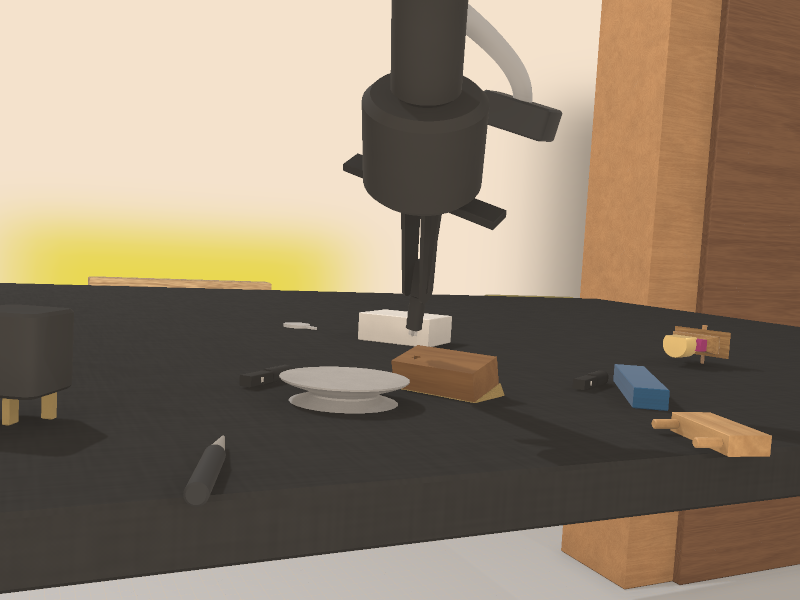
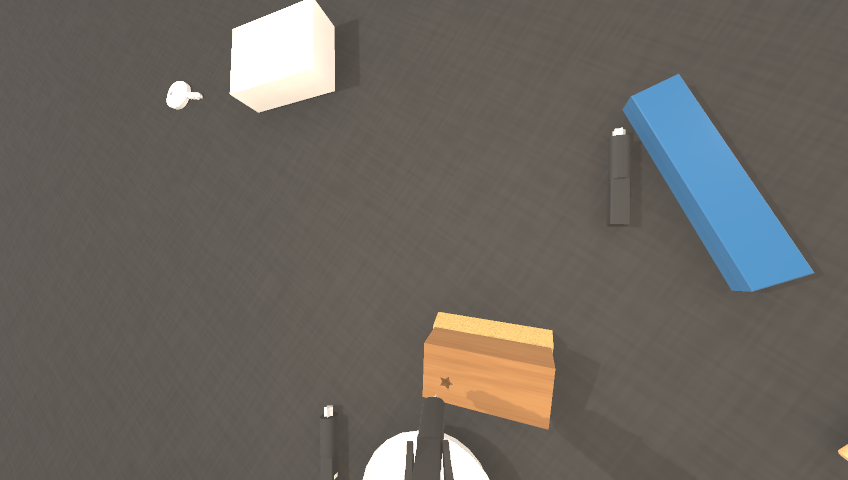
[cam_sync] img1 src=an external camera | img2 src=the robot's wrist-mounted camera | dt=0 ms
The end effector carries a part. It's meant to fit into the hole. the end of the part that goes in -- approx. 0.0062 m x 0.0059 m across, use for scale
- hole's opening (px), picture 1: (416, 357)
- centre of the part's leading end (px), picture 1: (412, 334)
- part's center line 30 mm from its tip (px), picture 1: (418, 295)
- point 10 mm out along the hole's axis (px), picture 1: (415, 343)
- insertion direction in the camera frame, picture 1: [0.10, 0.95, 0.29]
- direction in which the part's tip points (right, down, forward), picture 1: [-0.12, 0.93, 0.35]
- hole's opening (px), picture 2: (446, 383)
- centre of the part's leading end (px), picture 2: (434, 400)
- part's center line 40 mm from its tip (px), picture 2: (427, 471)
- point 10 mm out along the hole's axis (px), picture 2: (441, 394)
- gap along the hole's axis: 16 mm
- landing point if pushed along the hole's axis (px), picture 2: (442, 380)
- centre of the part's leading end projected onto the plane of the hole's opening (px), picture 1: (415, 356)
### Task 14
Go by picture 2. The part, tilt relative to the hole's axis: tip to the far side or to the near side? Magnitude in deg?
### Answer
far side, 8°
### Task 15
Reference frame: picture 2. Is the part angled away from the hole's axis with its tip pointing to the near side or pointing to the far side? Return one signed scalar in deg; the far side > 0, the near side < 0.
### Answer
+8
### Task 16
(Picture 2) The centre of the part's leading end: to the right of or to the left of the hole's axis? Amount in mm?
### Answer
left, 2 mm
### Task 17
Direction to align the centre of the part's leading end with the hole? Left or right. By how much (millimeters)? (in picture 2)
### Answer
right, 2 mm
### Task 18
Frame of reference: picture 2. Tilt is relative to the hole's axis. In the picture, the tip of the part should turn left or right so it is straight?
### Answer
right
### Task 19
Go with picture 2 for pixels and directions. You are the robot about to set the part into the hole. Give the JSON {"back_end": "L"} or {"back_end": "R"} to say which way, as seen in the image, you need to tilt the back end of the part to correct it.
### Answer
{"back_end": "L"}
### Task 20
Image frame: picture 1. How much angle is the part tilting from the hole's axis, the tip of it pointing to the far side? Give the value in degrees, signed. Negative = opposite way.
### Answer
+4
